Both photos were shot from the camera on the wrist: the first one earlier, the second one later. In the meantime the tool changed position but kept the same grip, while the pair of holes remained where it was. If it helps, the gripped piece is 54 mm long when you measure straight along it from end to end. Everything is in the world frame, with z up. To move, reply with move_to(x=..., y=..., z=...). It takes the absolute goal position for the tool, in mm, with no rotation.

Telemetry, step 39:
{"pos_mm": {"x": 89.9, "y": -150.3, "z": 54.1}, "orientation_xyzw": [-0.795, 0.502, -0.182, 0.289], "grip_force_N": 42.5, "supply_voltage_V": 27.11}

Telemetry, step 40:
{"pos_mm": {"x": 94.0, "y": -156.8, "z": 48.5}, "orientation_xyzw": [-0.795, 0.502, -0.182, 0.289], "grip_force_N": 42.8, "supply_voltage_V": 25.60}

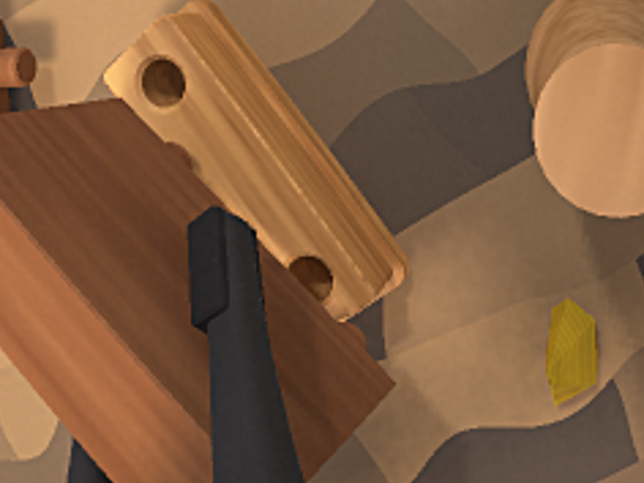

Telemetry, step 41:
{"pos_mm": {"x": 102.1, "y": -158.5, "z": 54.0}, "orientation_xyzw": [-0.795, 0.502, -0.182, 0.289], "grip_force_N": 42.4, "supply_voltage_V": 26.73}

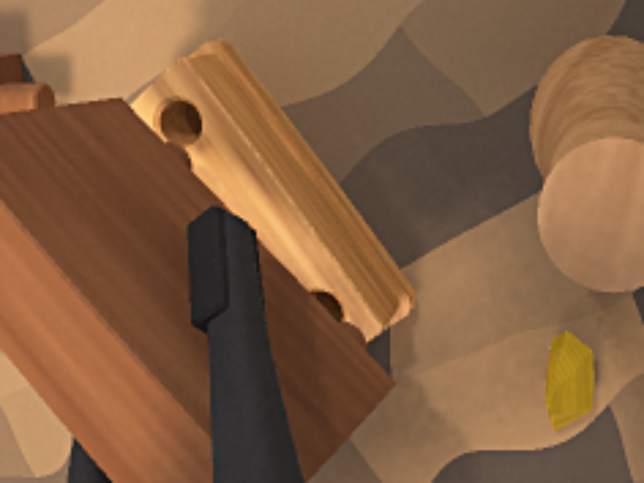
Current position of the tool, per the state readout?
{"x": 102.1, "y": -158.5, "z": 54.0}
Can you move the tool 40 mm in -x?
move_to(x=62.1, y=-158.5, z=54.0)
